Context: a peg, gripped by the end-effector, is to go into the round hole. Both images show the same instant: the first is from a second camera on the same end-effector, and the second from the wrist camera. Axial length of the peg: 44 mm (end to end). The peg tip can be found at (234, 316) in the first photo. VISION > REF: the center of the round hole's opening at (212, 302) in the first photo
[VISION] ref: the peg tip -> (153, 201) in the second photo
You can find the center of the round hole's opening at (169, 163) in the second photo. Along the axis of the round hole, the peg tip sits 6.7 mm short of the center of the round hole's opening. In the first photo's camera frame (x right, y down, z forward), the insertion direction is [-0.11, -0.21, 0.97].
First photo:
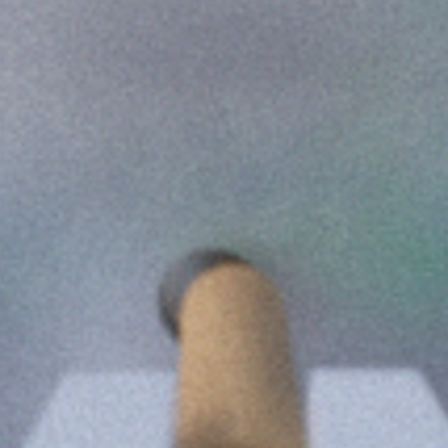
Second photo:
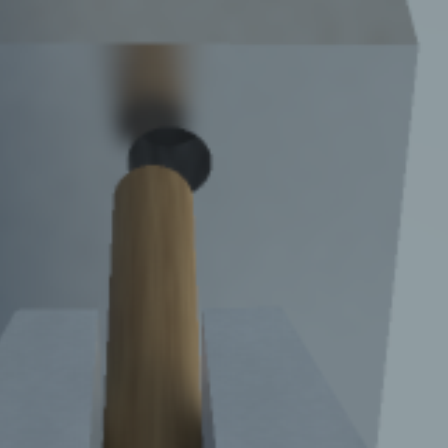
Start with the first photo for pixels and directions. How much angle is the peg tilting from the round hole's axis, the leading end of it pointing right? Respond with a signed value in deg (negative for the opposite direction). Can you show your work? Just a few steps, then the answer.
Leading end at (234, 316)
30 mm back along its center line: (242, 434)
If it were straight, that would be at (234, 377)
The difference has a component of 6.2 px right
At about 17.28 px/mm, that's 6.2 / 17.28 = 0.4 mm
Its tail end leans asin(0.4 / 30) = 1° that way, so its leading end points left
Answer: -1
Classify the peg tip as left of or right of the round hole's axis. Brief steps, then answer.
Leading end at (234, 316), round hole at (212, 302)
Gap along the axis ≈ 6.7 mm
Pushed straight in, it lands at (235, 305)
Its miss has a component of 22.2 px right
Scale that way ≈ 13.55 px/mm
Offset = 22.2 / 13.55 = 1.6 mm
Answer: Right
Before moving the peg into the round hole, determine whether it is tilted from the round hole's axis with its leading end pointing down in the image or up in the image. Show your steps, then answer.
Leading end at (234, 316)
30 mm back along its center line: (242, 434)
If it were straight, that would be at (234, 377)
The difference has a component of 57.6 px down in the image
At about 16.98 px/mm, that's 57.6 / 16.98 = 3.4 mm
Its tail end leans asin(3.4 / 30) = 7° that way, so its leading end points up in the image
Answer: Up
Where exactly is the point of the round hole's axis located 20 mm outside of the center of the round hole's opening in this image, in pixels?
(209, 337)
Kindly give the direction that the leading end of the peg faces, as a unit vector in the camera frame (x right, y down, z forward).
[-0.12, -0.32, 0.94]
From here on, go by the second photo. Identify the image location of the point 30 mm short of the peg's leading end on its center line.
(153, 383)
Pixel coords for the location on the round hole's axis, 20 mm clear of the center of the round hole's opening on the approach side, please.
(174, 290)
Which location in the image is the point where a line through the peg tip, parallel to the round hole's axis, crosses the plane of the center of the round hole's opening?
(152, 161)
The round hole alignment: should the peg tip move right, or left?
Right
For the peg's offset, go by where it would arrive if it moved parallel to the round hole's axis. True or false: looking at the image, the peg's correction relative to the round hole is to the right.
True
